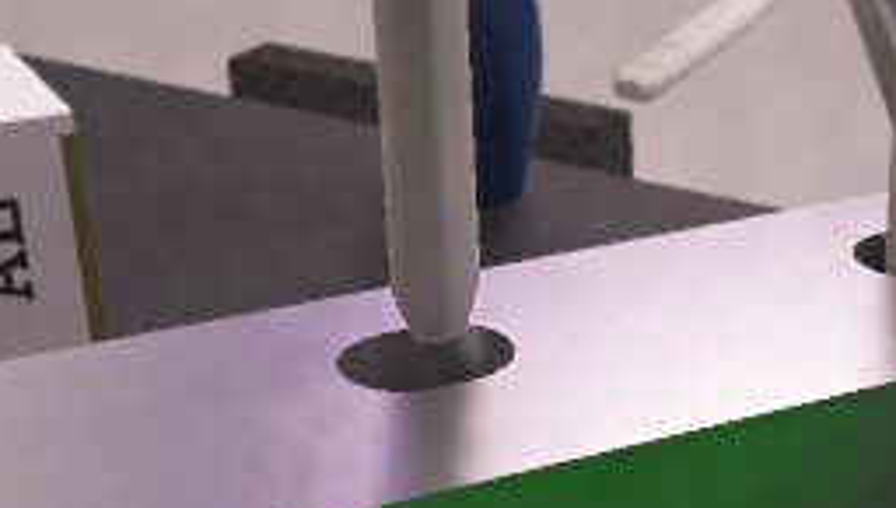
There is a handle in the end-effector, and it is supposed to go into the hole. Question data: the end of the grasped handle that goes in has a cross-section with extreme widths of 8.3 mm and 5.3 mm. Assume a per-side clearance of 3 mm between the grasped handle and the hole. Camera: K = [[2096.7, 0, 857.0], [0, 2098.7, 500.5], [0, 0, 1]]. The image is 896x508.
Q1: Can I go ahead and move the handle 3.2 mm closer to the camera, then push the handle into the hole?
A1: No. Tilt the handle's rear end 6 deg closer to the camera, pivoting on its leading end. Turn it 34 deg clockwise, as seen from its rear end. Then make that move, and push it straight in.

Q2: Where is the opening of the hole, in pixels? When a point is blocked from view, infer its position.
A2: (427, 356)

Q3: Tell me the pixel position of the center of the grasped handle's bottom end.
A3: (439, 334)

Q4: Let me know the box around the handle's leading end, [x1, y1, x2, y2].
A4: [413, 325, 464, 344]

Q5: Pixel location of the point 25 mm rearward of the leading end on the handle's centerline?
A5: (421, 27)

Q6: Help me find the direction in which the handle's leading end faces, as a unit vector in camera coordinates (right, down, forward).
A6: [-0.02, 0.92, 0.40]

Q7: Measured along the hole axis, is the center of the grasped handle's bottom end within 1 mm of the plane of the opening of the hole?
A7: Yes

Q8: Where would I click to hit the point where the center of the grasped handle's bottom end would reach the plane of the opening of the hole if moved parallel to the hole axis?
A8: (439, 339)
